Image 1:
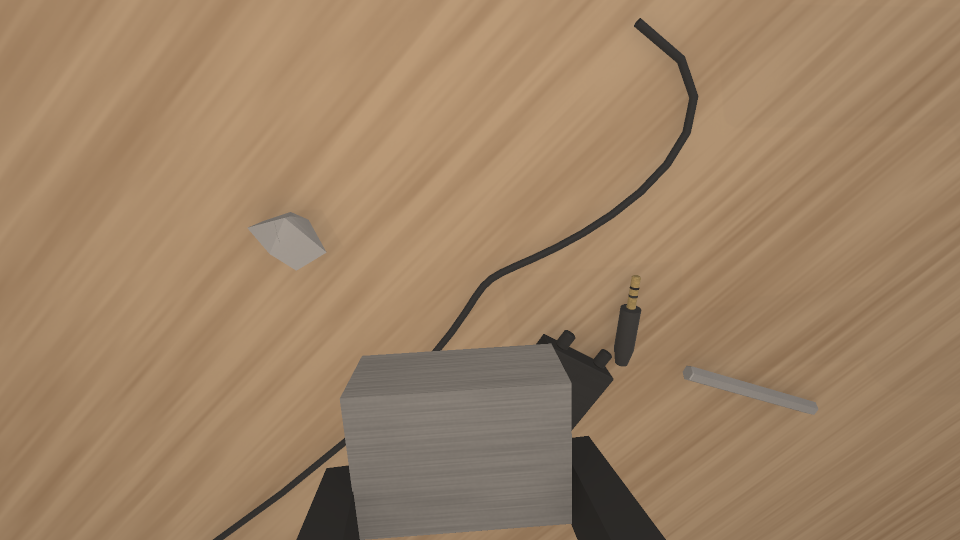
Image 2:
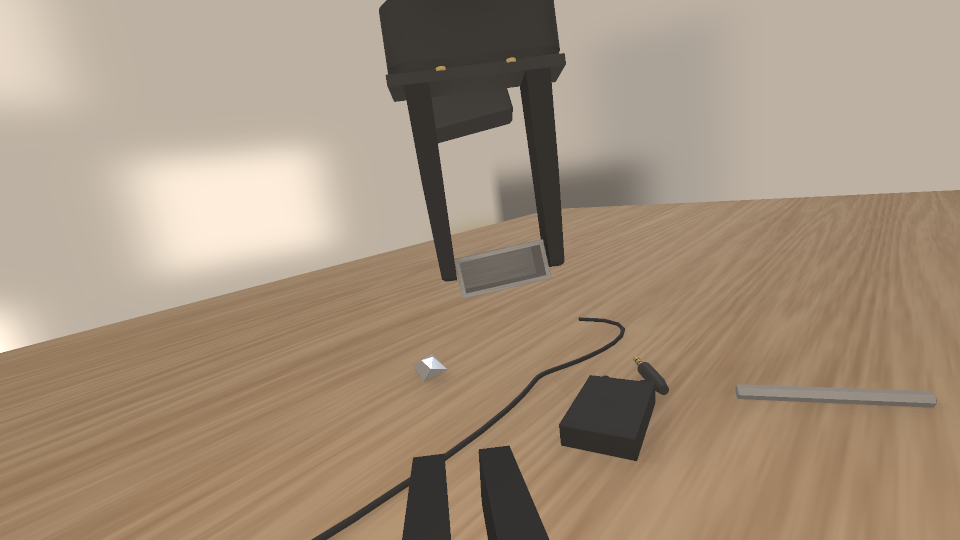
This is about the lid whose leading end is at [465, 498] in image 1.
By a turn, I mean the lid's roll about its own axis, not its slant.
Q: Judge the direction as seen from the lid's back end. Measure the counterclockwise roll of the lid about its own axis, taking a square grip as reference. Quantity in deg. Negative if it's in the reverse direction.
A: -5
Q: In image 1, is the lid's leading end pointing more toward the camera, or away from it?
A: Away
